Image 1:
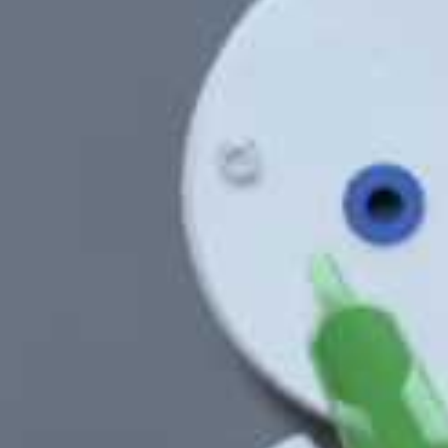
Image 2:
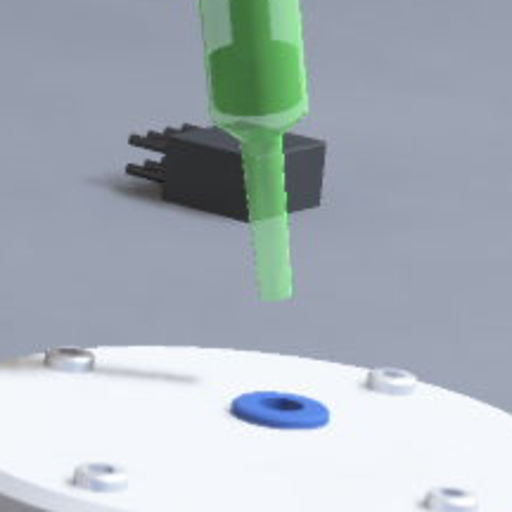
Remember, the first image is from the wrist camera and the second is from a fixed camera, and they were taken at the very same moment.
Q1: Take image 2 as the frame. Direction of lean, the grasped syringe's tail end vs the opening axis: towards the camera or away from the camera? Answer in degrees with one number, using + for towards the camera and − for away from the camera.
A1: 8
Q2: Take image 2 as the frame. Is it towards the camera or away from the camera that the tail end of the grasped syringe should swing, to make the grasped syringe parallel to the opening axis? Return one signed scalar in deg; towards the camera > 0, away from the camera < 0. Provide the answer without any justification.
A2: -8
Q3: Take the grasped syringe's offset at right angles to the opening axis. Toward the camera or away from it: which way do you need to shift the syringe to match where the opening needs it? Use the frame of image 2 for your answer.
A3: Toward
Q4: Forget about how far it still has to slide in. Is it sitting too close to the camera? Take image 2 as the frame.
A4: No
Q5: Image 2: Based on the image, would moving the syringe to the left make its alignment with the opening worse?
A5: Yes
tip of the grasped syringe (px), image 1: (318, 263)
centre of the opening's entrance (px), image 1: (384, 205)
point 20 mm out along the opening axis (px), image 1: (391, 242)
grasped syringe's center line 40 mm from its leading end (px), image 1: (385, 406)
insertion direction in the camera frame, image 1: [-0.02, -0.33, 0.94]
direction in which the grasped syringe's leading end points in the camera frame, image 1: [-0.20, -0.45, 0.87]
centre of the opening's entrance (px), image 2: (281, 404)
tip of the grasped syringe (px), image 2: (275, 295)
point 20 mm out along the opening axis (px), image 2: (298, 242)
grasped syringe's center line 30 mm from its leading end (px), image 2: (253, 61)
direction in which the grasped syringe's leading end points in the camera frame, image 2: [0.09, 0.94, 0.32]
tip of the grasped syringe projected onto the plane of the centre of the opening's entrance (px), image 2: (266, 378)
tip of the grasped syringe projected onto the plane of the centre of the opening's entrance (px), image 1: (318, 243)
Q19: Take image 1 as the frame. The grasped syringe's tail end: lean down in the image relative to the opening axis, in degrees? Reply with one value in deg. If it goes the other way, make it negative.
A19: 7
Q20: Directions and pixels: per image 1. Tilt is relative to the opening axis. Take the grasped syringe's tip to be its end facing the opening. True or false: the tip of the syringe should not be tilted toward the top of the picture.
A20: True
